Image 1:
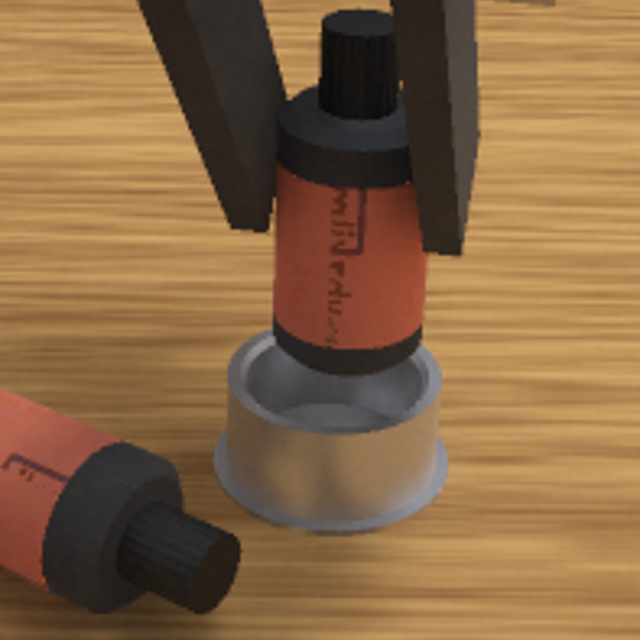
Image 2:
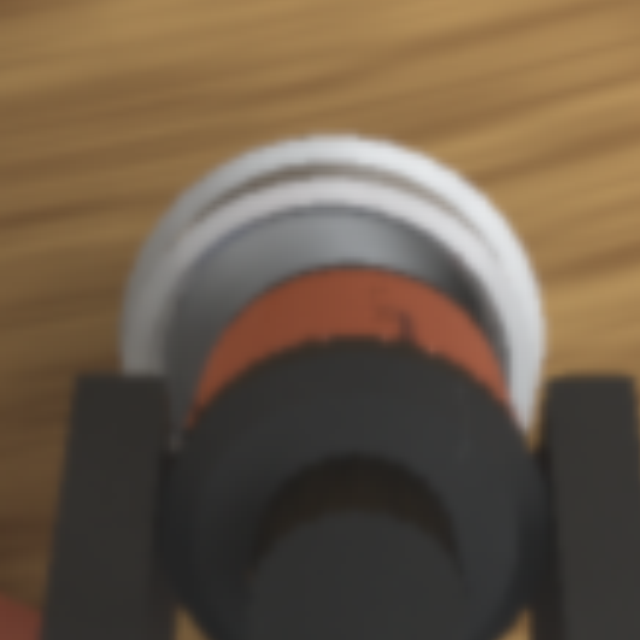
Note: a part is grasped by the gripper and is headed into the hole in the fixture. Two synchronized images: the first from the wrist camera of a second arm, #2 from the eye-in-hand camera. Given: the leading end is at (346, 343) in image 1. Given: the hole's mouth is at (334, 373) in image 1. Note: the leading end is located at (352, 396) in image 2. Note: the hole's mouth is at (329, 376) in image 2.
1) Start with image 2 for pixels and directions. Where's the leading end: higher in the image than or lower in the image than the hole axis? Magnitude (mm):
Lower, 0.4 mm

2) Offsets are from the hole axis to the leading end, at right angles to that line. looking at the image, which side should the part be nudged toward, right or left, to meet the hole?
left
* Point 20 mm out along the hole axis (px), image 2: (326, 436)
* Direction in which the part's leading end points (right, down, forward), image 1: [-0.04, 0.90, 0.44]

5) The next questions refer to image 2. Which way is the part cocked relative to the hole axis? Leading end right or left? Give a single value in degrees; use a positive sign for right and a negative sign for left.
0
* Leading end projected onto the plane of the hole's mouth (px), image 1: (345, 375)
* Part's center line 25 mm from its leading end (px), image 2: (354, 481)
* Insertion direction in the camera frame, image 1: [-0.04, 0.90, 0.44]
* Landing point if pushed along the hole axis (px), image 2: (351, 381)
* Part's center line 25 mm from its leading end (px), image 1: (354, 192)
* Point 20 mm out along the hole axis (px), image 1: (339, 256)
